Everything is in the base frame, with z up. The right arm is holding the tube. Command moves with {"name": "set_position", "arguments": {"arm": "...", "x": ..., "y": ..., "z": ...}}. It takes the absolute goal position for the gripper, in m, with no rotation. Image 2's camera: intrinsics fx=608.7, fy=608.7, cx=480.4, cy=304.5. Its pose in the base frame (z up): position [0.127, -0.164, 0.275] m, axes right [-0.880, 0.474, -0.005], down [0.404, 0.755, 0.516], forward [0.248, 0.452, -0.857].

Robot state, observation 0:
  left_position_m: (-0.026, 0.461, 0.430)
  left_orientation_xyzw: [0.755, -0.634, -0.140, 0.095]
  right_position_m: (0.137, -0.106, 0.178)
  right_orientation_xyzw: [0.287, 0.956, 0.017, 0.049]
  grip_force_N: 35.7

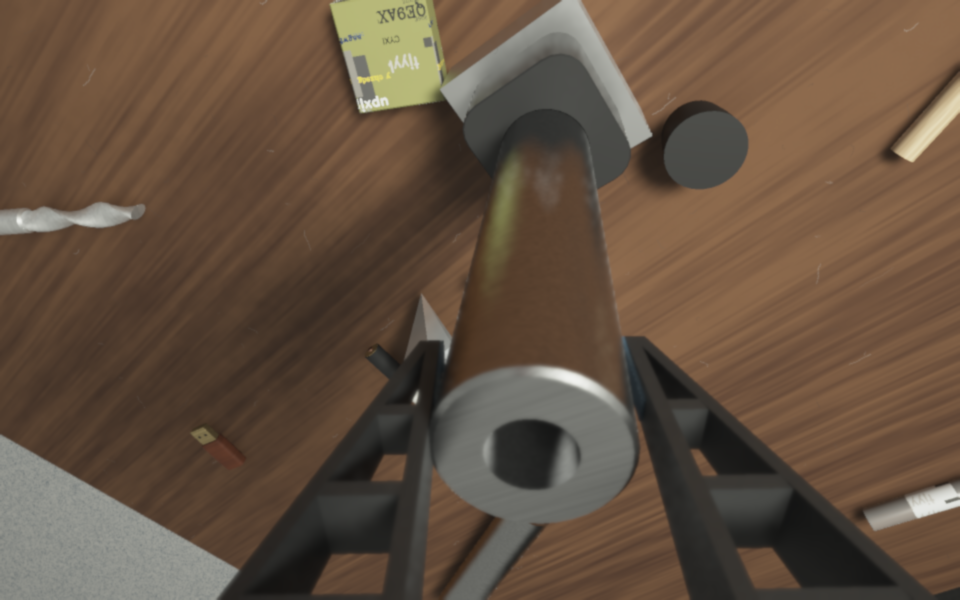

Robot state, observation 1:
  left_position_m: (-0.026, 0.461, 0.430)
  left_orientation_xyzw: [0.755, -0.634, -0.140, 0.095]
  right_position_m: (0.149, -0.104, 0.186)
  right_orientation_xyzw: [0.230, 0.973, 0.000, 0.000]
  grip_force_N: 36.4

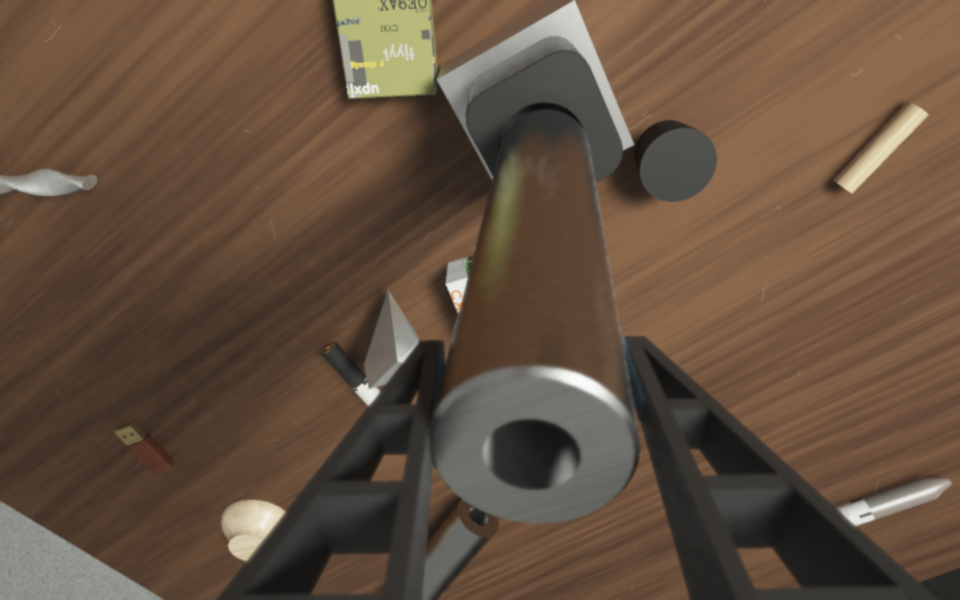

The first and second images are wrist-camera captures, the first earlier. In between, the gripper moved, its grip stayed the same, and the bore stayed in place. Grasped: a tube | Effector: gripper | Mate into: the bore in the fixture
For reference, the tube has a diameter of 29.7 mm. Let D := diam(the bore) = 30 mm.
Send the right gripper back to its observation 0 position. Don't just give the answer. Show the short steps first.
Now at (0.149, -0.104, 0.186)
Move by (-0.012, -0.002, -0.008)
x: 0.149 - 0.012 = 0.137
y: -0.104 - 0.002 = -0.106
z: 0.186 - 0.008 = 0.178
Answer: {"name": "set_position", "arguments": {"arm": "right", "x": 0.137, "y": -0.106, "z": 0.178}}
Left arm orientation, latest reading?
[0.755, -0.634, -0.140, 0.095]
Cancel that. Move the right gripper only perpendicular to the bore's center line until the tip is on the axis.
{"name": "set_position", "arguments": {"arm": "right", "x": 0.149, "y": -0.104, "z": 0.186}}
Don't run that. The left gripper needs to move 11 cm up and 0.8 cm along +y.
{"name": "set_position", "arguments": {"arm": "left", "x": -0.026, "y": 0.469, "z": 0.540}}
